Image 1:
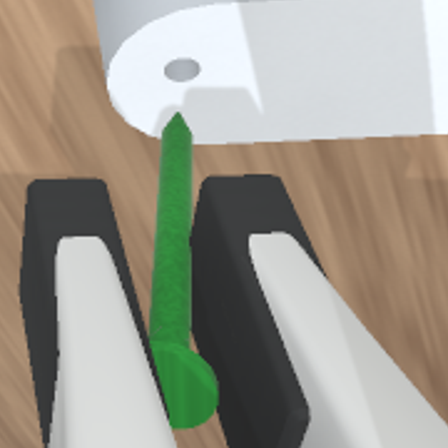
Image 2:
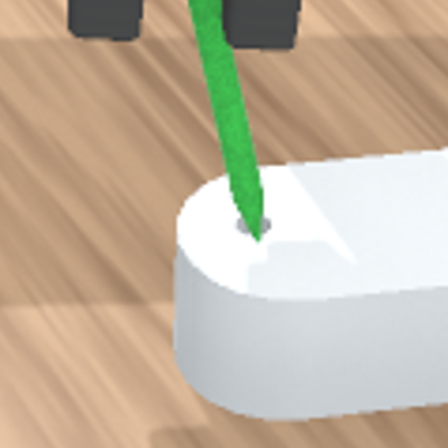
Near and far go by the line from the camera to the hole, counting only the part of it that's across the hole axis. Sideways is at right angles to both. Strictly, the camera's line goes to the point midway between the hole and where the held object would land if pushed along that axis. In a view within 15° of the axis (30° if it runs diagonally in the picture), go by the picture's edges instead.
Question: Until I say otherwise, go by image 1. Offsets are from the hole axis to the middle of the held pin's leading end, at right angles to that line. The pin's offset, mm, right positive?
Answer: -1.5 mm
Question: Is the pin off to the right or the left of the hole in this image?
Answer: The left
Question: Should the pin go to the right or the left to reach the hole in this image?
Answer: The right
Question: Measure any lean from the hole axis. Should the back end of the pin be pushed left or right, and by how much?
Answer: Right, 7°
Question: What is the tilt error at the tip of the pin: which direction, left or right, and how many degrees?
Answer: Right, 7°
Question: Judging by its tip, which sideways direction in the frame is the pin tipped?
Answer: Right
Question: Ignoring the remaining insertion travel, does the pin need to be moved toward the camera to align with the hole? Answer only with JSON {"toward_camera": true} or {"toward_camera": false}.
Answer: {"toward_camera": true}
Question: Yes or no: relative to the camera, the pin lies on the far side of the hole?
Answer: Yes
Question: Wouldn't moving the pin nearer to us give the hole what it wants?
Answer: Yes
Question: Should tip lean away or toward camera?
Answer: toward
